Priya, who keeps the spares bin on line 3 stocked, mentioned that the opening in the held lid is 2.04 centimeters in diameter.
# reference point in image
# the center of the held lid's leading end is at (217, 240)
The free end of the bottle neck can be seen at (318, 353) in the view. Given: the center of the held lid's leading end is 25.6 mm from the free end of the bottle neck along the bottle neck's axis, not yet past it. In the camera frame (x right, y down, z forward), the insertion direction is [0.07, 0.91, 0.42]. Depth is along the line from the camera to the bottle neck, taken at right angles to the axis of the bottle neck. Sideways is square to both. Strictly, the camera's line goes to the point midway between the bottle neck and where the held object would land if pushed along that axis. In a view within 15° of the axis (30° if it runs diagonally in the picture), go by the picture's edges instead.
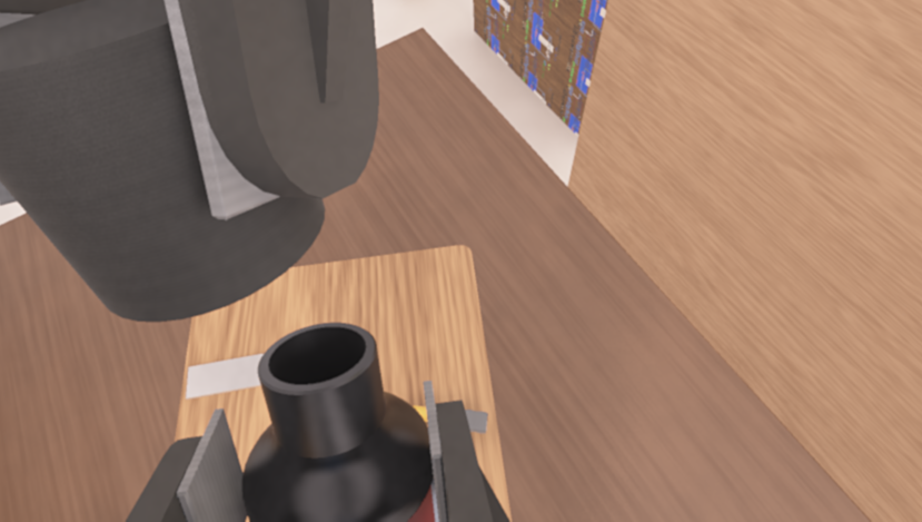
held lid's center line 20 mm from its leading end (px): (116, 66)
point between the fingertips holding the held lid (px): (186, 184)
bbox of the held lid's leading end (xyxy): [100, 180, 325, 323]
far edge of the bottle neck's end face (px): (308, 324)
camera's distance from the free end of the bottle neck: 8.5 cm
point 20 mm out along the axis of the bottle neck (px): (293, 237)
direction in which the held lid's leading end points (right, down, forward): [0.16, 0.76, 0.63]
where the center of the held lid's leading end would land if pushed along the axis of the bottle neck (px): (266, 415)
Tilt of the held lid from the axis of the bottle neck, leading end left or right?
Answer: right
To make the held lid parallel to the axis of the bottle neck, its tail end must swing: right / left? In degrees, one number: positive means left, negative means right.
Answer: -11
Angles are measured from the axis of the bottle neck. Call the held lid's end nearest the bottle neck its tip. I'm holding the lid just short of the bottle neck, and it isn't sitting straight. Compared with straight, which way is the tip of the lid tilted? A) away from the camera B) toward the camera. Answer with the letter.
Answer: A
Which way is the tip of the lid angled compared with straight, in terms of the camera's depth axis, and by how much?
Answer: Away from the camera, 11°
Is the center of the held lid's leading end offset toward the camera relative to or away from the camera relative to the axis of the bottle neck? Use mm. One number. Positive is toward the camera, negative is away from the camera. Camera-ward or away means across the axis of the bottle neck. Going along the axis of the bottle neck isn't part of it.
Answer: 10.8
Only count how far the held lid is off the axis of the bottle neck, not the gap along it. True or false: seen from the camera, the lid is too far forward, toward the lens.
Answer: True
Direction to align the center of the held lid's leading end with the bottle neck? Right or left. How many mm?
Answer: right, 8.8 mm
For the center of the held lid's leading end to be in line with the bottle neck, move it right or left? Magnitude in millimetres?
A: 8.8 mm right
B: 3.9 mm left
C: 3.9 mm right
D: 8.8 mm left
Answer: A
